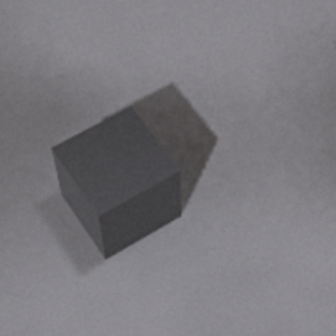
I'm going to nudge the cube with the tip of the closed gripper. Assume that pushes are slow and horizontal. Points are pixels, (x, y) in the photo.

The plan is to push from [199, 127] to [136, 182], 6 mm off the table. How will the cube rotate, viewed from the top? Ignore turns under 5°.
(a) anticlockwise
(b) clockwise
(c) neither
c
